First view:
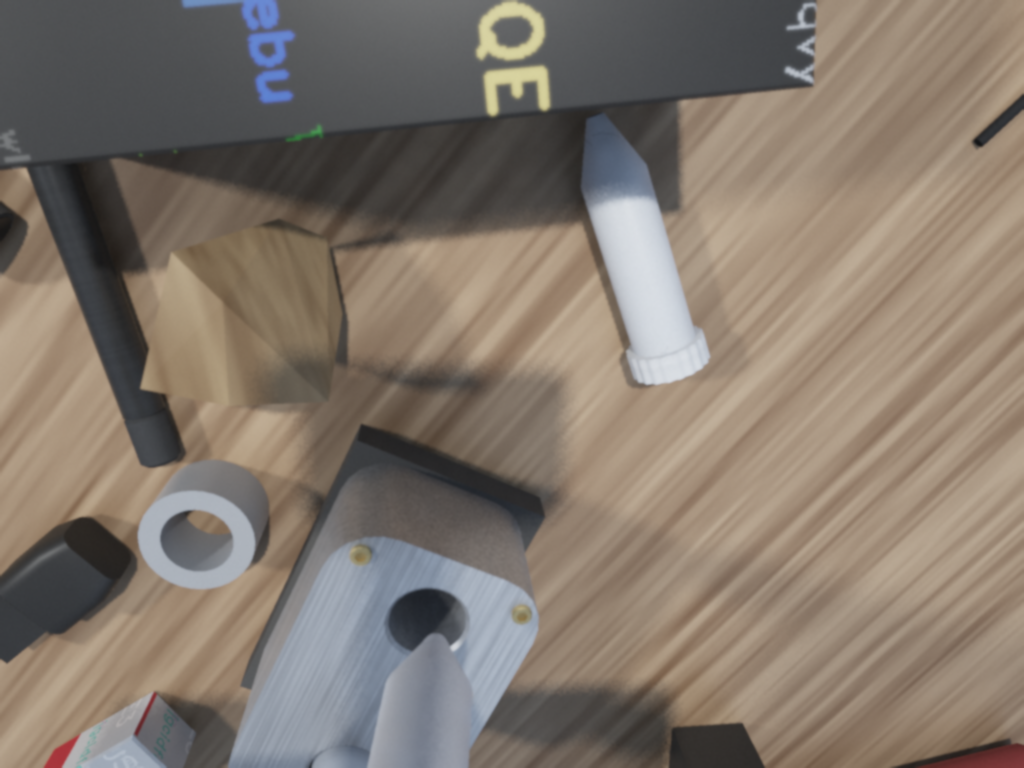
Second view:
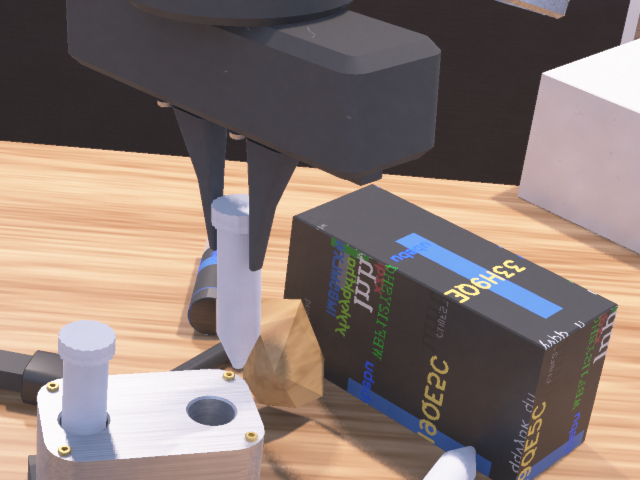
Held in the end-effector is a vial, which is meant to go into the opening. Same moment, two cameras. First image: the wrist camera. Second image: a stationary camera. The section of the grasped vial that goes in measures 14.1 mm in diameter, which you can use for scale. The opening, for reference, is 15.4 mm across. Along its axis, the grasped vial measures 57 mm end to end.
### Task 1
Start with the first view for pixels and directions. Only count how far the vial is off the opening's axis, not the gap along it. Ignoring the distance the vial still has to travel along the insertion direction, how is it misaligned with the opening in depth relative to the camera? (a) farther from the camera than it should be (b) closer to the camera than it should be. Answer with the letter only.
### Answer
b
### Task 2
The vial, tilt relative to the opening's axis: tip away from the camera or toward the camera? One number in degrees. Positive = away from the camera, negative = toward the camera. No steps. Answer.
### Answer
-1.0
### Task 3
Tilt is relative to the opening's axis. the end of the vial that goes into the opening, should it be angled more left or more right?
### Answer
left
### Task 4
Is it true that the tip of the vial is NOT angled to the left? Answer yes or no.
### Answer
yes
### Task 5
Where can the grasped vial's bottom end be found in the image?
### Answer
[436, 641]
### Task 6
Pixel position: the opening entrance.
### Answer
[427, 624]
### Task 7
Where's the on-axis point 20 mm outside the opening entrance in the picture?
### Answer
[426, 696]
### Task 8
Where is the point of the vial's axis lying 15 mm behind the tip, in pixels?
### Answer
[427, 705]
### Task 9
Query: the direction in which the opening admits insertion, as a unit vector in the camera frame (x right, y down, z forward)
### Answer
[-0.10, -0.33, 0.94]
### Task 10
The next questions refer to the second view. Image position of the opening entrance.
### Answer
[211, 410]
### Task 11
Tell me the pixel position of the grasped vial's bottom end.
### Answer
[238, 366]
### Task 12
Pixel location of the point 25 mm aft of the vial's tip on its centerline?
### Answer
[239, 297]
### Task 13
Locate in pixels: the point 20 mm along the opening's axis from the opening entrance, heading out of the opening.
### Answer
[216, 359]
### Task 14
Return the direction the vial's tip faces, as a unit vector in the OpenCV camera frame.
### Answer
[-0.03, 0.90, 0.42]
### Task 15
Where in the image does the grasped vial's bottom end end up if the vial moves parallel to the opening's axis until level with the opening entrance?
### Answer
[234, 405]
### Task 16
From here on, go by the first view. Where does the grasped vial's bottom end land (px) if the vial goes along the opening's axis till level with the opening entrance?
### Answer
[435, 589]
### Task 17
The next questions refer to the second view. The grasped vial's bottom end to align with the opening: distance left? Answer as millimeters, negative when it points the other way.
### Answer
7.2
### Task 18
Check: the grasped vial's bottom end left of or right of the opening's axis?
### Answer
Right
